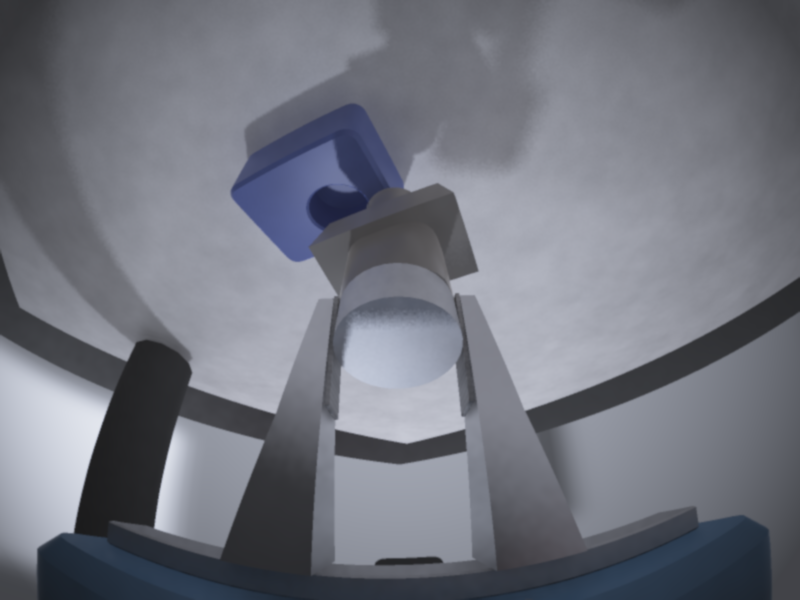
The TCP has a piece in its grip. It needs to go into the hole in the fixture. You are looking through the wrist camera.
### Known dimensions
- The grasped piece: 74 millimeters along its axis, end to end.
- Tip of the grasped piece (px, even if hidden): (394, 214)
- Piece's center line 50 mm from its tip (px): (396, 285)
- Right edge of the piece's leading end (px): (422, 216)
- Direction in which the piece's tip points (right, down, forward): [-0.02, -0.61, 0.79]
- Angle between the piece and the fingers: 16.7°
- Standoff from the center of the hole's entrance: 3 mm
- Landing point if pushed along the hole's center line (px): (394, 208)
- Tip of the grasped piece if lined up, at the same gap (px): (337, 216)
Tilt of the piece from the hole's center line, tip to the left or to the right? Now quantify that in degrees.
Right, 2.1°
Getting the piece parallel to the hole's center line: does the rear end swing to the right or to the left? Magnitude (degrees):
Right, 2.1°
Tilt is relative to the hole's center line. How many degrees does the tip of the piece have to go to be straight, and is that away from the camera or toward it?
16.6°, toward the camera
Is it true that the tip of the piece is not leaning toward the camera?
Yes
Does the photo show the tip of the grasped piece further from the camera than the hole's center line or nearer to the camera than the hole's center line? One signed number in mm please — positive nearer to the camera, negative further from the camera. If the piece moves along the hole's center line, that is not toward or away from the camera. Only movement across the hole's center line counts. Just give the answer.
3
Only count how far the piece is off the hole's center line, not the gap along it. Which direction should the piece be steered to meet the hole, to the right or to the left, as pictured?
It should be steered to the left.
